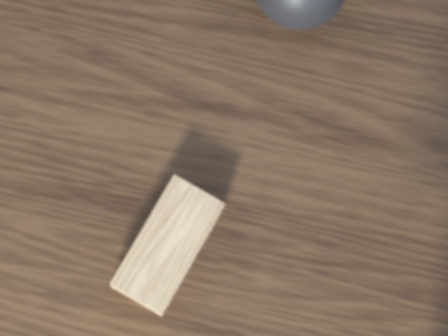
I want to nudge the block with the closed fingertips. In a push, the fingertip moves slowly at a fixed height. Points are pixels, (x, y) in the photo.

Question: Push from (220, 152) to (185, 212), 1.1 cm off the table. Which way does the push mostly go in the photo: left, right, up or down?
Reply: down

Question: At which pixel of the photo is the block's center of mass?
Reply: (168, 245)

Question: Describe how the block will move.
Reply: It slides along with almost no turn.
